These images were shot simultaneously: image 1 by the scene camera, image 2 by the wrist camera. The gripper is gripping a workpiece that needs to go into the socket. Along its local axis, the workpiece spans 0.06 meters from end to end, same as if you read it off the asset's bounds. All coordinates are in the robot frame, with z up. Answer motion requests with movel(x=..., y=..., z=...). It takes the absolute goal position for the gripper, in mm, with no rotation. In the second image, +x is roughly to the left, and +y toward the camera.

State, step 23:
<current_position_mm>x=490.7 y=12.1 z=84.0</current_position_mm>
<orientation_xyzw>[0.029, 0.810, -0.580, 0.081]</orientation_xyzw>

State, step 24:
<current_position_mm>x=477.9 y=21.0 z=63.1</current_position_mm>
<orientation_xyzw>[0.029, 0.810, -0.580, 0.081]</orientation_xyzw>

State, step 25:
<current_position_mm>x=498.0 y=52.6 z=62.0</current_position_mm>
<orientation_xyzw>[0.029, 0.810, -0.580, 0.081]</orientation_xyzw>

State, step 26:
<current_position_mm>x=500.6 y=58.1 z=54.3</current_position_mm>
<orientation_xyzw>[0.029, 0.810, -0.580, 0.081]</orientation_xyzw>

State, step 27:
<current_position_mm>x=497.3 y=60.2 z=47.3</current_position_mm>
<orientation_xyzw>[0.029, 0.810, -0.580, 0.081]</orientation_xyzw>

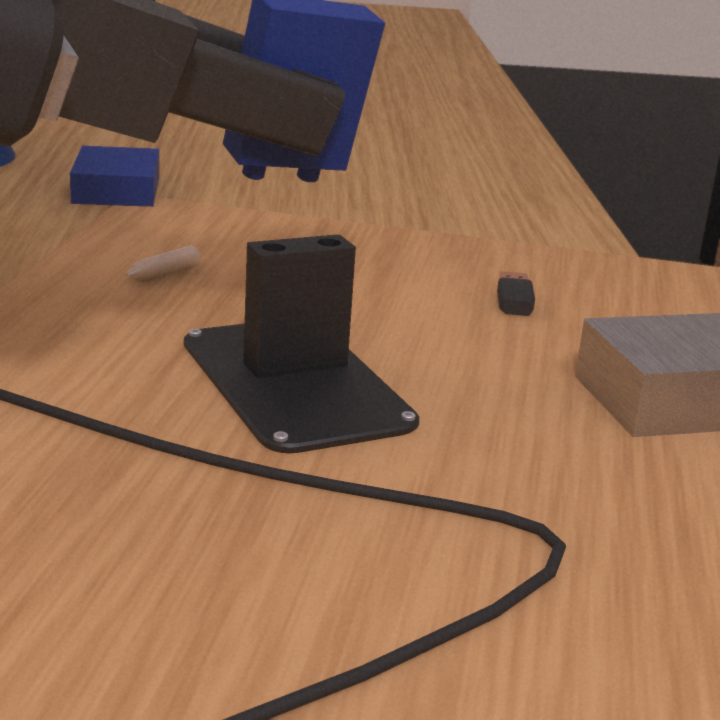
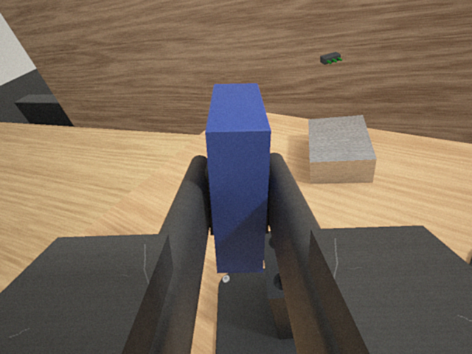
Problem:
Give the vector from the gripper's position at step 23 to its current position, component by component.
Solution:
x=6.6 y=48.1 z=-36.7
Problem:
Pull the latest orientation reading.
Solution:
[0.029, 0.810, -0.580, 0.081]
